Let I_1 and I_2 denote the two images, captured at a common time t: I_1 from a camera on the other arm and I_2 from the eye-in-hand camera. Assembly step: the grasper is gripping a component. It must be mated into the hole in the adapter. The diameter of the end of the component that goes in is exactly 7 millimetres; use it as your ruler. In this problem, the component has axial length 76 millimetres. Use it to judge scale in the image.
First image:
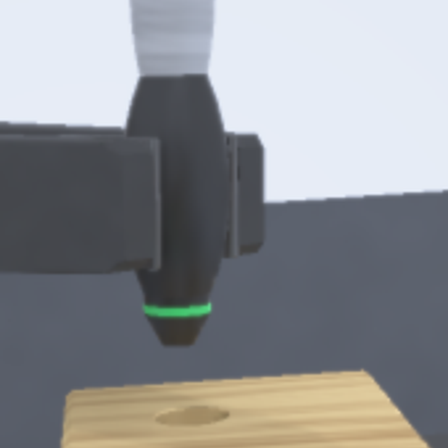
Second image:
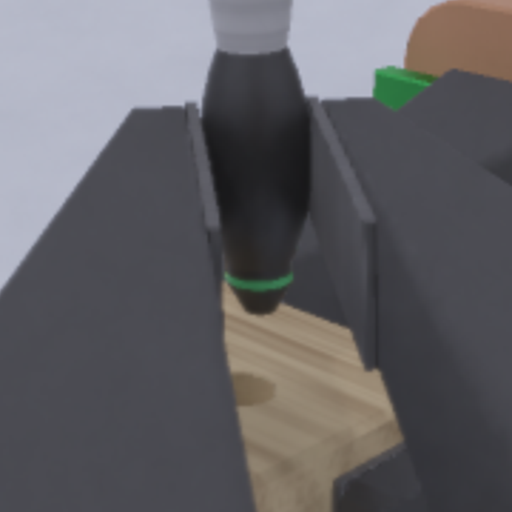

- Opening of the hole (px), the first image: (190, 415)
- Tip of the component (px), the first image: (177, 344)
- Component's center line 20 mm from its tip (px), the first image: (174, 154)
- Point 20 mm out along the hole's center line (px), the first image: (180, 233)
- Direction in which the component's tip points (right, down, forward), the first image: [0.03, 0.98, 0.19]
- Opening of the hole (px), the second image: (237, 387)
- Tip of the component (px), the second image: (260, 308)
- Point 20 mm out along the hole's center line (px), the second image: (242, 204)
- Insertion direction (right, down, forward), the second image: [-0.01, 0.98, 0.21]
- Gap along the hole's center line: 8.5 mm
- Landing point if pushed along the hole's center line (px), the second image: (257, 385)
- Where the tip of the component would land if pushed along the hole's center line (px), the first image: (182, 421)
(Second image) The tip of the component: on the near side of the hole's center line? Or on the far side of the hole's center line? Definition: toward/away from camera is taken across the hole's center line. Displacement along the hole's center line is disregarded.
Far side
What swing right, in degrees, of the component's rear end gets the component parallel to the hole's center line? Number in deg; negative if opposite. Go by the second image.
4
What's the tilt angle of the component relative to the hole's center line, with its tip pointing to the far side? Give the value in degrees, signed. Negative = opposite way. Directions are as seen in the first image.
-3
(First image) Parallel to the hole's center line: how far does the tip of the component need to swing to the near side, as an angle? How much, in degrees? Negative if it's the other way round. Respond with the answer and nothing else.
-3
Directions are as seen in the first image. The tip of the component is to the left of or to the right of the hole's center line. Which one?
Left
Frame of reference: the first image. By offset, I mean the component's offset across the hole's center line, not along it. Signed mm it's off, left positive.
1.0 mm
